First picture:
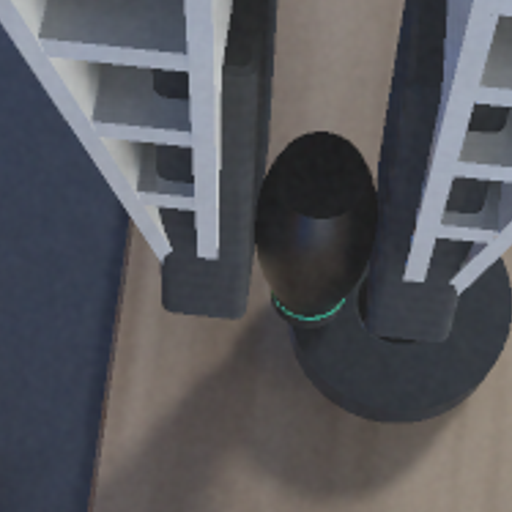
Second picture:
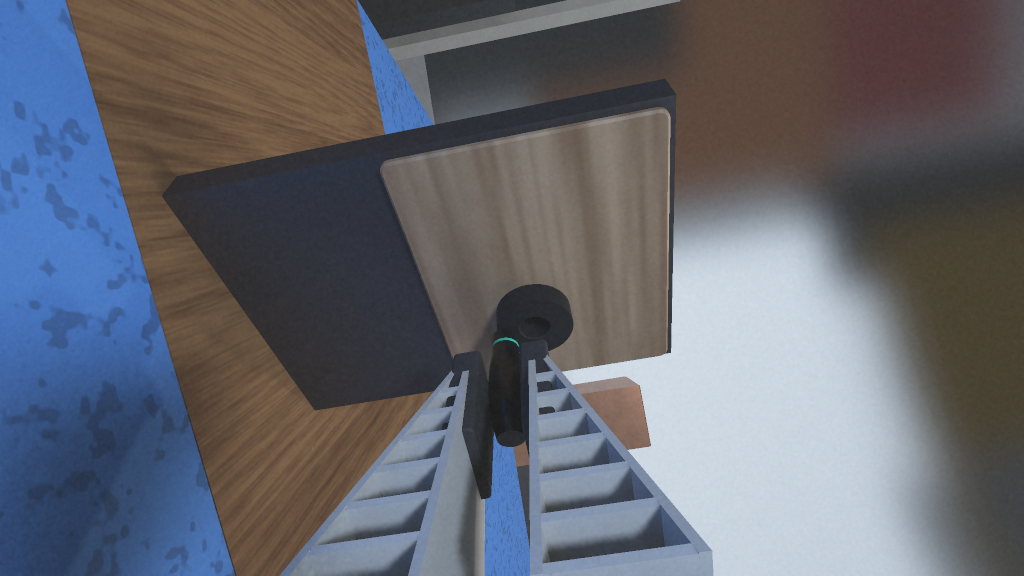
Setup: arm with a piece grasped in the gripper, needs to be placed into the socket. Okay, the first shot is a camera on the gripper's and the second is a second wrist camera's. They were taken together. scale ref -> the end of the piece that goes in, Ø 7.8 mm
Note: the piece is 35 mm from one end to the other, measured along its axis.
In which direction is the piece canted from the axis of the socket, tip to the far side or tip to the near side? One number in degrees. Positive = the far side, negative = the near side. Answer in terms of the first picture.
0
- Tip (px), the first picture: (308,291)
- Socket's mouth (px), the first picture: (401,300)
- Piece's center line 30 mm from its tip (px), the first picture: (318,195)
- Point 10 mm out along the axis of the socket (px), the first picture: (410,274)
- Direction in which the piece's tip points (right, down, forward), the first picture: [-0.01, 0.24, 0.97]
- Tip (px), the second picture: (504,337)
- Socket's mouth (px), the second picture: (535,328)
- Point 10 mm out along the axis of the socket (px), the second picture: (538,353)
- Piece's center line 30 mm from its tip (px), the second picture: (510,422)
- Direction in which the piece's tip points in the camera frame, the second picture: [-0.06, -0.67, 0.74]
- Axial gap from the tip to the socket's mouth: 1.1 mm
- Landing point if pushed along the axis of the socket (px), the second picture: (504,334)
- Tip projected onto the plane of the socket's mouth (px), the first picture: (307,294)
